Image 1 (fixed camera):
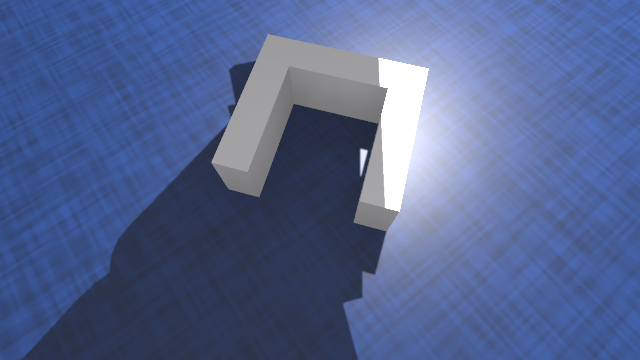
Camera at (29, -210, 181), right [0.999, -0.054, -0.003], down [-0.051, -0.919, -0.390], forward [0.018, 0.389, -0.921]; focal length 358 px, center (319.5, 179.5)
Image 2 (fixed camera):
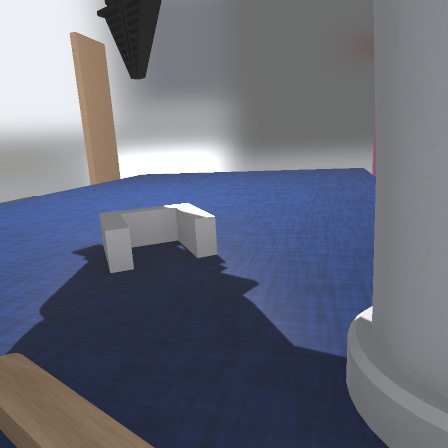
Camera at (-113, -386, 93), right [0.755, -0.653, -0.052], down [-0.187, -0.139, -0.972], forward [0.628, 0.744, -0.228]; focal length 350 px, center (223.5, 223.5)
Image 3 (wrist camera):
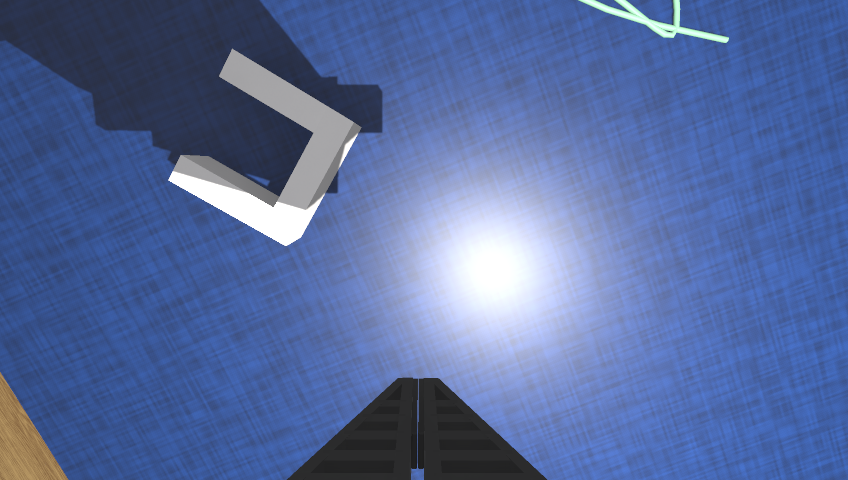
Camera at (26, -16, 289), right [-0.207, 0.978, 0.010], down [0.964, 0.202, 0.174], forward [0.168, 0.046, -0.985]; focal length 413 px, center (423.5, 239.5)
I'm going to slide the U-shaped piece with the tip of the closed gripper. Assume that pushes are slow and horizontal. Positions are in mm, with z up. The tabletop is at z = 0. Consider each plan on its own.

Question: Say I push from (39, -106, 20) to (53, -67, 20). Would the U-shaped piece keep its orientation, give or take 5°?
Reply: Yes

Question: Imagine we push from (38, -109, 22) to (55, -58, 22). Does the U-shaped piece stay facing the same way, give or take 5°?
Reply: Yes

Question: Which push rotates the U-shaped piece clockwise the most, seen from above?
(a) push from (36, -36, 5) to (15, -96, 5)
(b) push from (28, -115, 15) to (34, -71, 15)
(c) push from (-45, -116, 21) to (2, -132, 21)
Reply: (b)

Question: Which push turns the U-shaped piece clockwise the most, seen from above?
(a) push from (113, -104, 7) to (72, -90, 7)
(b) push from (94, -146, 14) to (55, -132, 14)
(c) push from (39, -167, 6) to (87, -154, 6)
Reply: (b)
